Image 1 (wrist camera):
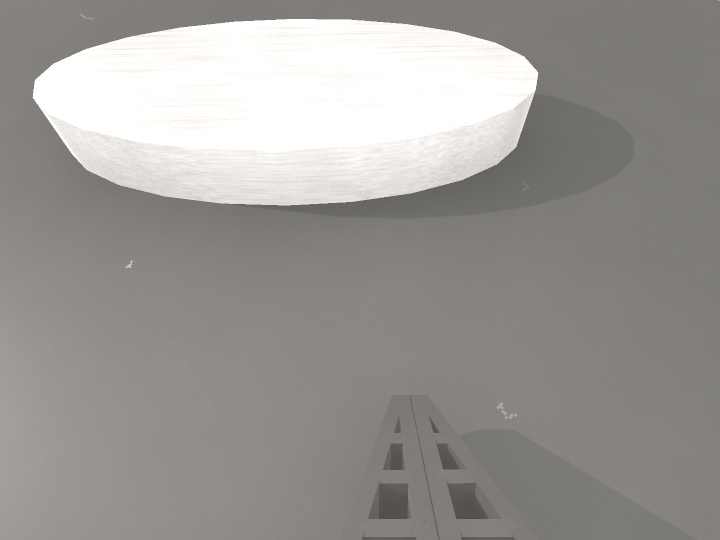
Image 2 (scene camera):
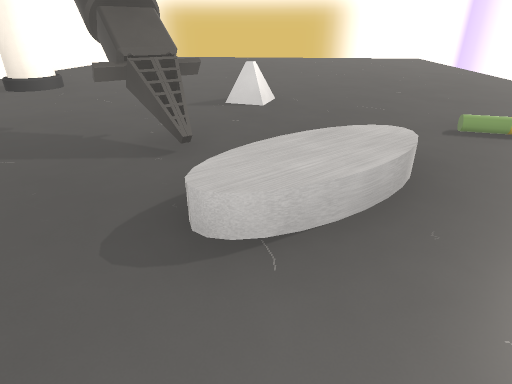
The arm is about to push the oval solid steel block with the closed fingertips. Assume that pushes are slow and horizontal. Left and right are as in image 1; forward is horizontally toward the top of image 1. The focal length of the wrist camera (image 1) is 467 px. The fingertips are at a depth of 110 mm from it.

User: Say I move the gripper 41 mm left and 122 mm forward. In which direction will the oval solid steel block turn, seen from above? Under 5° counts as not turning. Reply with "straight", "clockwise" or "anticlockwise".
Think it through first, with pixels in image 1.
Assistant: The push goes from (409, 410) to (282, 91).
In image 1, it goes mostly up.
The center of mass is at (290, 106). Projected to the push's height, it's at (290, 111).
The push's line passes through the center of mass.
Pushing up, through the center of mass, slides it with almost no turn.
Answer: straight
